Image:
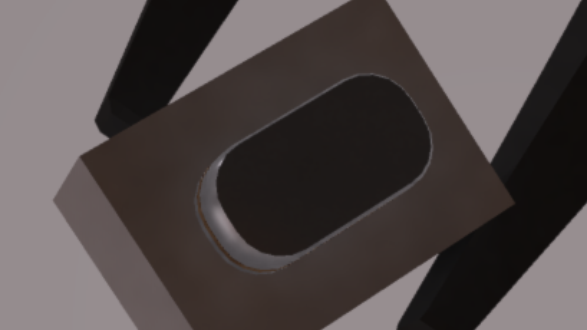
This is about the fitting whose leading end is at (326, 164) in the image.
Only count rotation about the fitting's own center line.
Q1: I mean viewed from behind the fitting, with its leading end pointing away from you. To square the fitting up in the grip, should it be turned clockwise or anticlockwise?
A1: clockwise
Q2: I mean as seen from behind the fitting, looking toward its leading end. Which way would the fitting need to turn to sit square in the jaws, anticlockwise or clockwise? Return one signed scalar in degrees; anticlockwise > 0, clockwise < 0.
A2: -24
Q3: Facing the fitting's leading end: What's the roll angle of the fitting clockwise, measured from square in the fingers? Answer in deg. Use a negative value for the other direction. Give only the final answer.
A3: +24
